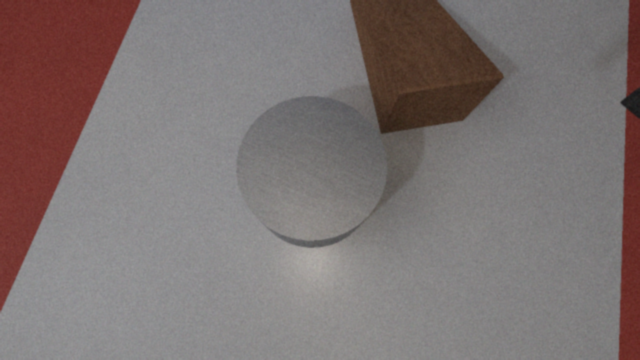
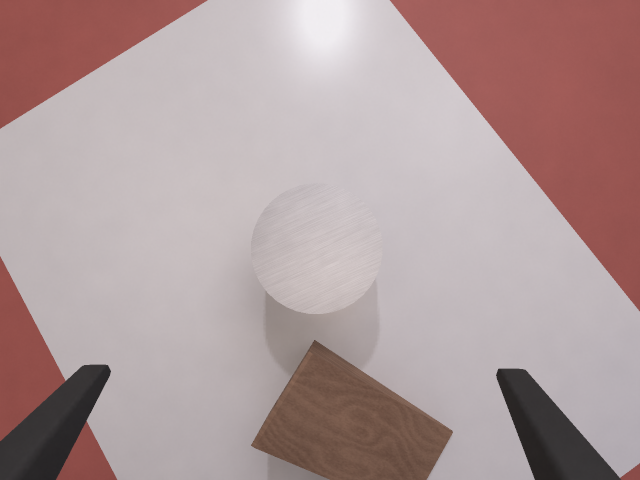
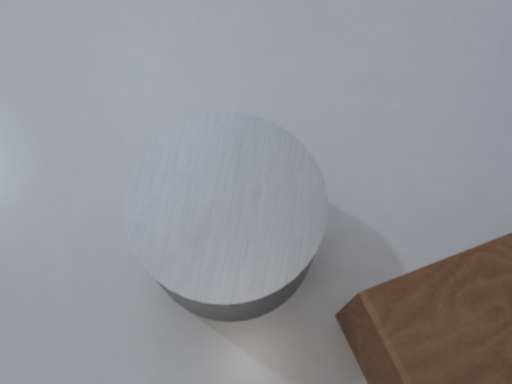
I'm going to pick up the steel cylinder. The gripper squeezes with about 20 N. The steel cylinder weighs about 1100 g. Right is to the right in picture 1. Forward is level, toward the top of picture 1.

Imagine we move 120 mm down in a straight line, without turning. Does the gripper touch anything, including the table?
Yes
